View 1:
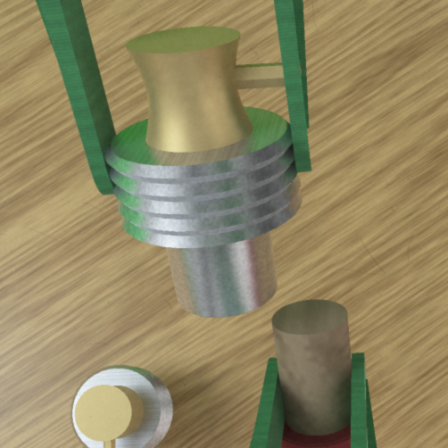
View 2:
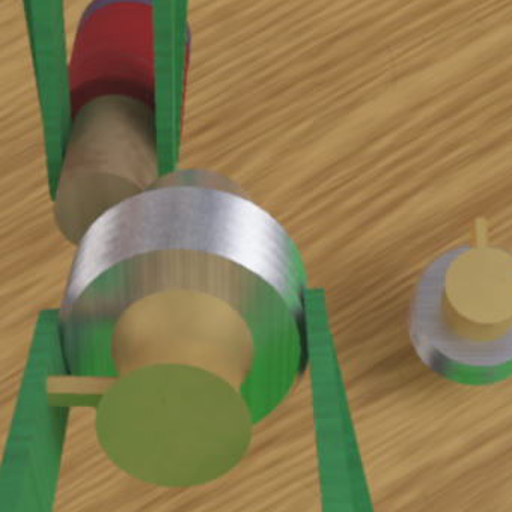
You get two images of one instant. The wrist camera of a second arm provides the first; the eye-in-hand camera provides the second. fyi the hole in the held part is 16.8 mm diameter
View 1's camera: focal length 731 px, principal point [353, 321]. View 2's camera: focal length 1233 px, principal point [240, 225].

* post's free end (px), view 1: [309, 316]
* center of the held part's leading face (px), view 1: [228, 291]
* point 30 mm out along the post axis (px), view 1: [294, 181]
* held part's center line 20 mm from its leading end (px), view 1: [212, 201]
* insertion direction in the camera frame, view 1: [0.07, 0.88, 0.47]
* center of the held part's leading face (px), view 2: [195, 226]
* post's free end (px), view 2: [103, 214]
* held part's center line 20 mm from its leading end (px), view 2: [188, 295]
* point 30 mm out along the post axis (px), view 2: [82, 331]
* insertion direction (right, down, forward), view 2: [0.01, -0.58, 0.82]
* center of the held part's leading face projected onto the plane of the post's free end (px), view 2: [198, 194]
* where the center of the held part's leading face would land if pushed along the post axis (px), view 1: [234, 329]

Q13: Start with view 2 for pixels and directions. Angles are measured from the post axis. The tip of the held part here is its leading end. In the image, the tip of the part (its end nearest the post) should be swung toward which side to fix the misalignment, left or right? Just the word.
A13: left

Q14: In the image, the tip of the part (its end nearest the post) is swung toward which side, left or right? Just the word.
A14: right

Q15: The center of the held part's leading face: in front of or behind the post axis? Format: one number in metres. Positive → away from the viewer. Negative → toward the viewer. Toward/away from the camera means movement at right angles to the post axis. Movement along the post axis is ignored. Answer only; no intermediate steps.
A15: -0.0062

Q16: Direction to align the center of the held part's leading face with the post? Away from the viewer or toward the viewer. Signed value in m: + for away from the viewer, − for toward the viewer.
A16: +0.0062

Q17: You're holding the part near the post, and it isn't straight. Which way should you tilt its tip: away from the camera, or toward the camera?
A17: toward

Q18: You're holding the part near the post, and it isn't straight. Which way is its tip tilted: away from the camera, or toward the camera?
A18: away
